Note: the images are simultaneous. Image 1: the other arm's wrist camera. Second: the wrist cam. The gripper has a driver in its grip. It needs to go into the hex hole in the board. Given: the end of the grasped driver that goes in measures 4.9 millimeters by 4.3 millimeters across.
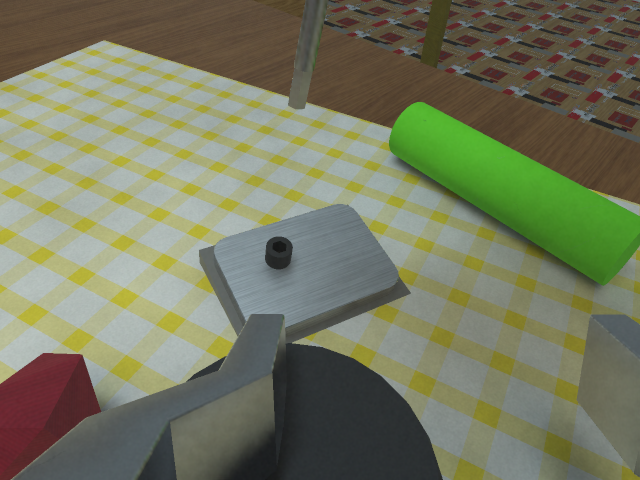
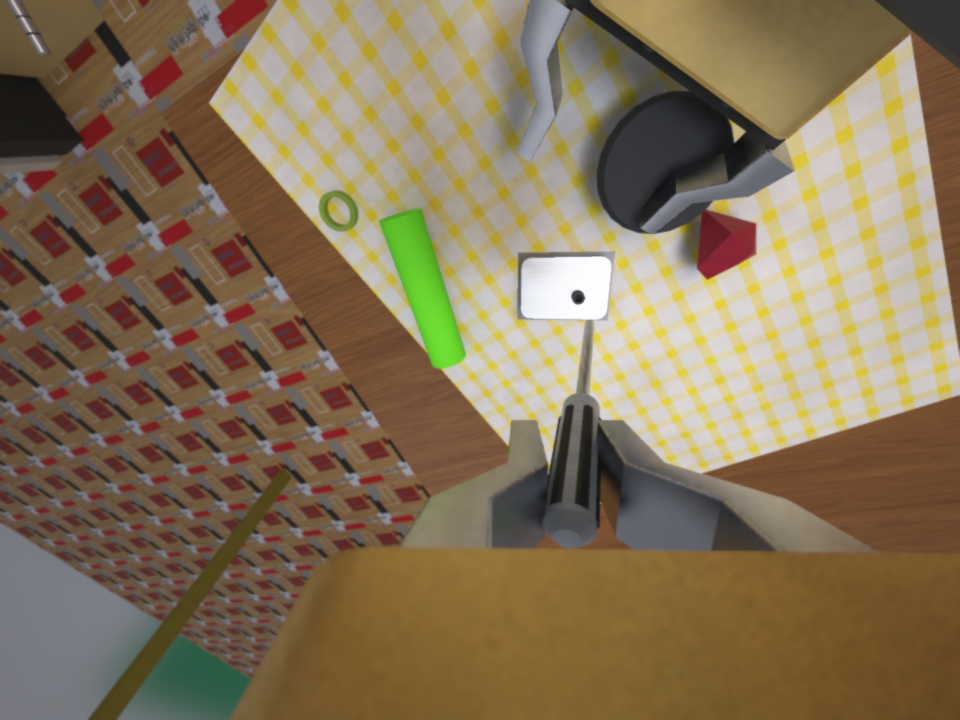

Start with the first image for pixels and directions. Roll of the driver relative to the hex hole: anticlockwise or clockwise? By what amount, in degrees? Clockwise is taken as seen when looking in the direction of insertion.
0°
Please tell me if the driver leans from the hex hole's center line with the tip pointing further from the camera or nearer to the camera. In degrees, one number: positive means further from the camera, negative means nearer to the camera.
-10
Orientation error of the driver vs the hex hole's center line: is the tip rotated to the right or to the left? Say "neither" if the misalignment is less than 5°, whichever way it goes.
neither
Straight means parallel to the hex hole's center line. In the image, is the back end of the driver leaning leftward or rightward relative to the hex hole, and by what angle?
Rightward, 4°
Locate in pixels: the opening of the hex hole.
(279, 246)
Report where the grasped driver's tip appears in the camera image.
(296, 105)
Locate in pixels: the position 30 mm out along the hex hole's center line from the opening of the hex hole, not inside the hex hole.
(287, 184)
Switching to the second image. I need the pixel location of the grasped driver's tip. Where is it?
(589, 322)
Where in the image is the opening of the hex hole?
(578, 298)
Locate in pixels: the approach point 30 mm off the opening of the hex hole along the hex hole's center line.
(583, 309)
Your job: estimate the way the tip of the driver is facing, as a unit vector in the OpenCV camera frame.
[0.28, -0.48, 0.83]
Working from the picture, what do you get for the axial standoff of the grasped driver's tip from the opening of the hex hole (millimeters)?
58
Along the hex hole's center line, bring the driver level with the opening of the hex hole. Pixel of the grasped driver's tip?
(578, 298)
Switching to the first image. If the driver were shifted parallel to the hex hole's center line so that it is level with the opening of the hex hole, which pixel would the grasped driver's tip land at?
(279, 246)
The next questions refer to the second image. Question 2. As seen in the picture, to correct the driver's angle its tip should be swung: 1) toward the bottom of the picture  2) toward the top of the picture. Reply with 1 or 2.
1
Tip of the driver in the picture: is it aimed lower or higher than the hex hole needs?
higher
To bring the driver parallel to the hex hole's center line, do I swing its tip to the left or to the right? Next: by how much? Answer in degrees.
8° left
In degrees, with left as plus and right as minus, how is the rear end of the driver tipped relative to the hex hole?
+8°
